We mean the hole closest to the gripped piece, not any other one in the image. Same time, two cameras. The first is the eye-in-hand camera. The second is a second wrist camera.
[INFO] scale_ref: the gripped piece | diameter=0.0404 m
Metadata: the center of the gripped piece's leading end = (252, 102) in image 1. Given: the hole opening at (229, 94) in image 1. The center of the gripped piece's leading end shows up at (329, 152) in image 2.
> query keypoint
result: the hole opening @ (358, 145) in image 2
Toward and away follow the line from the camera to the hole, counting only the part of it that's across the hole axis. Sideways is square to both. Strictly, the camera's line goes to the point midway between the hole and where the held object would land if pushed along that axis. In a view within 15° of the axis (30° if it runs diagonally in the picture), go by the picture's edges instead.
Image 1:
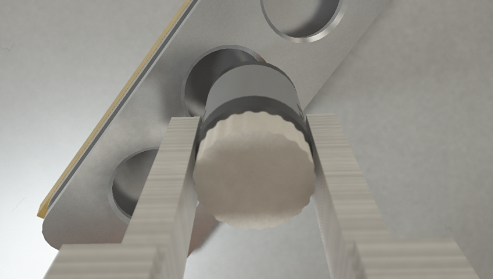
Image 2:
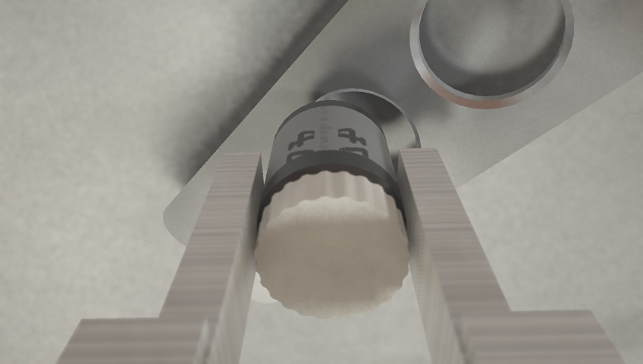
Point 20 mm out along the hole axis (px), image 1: (242, 106)
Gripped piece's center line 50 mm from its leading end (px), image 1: (254, 163)
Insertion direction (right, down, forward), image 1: [-0.31, -0.37, 0.88]
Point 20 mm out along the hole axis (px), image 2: (343, 176)
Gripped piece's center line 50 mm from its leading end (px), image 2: (331, 235)
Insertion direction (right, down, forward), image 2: [0.32, -0.57, 0.76]
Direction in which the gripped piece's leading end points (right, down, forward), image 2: [0.00, -0.50, 0.87]
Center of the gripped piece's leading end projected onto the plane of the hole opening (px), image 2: (338, 137)
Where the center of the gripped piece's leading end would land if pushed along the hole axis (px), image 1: (245, 96)
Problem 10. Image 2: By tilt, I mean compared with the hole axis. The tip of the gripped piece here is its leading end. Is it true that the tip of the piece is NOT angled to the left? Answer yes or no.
no
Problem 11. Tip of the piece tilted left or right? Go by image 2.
Left
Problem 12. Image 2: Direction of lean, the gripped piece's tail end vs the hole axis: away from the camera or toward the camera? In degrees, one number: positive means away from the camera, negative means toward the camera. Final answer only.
-14
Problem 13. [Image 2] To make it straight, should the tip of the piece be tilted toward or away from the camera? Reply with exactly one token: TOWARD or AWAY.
TOWARD
